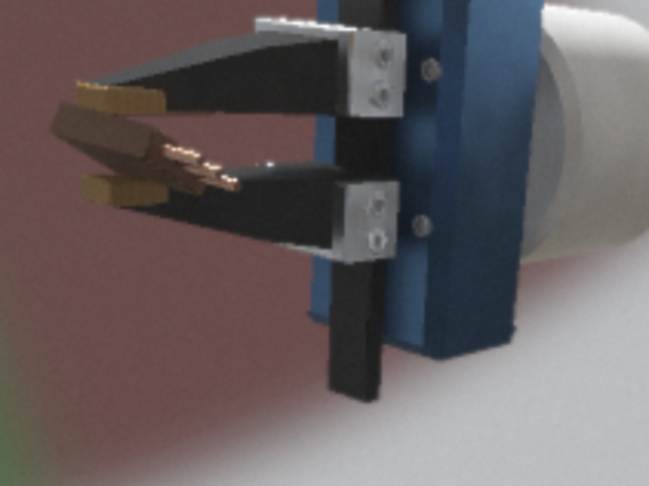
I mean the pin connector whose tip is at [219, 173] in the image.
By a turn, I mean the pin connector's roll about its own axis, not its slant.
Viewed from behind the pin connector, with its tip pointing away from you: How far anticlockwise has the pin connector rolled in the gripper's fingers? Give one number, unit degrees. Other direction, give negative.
+29
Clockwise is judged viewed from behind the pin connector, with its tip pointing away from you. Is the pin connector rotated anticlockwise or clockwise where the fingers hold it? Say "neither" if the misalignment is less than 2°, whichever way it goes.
anticlockwise
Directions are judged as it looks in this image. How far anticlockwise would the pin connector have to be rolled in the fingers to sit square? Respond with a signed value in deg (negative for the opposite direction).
+29
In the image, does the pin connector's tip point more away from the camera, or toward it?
toward
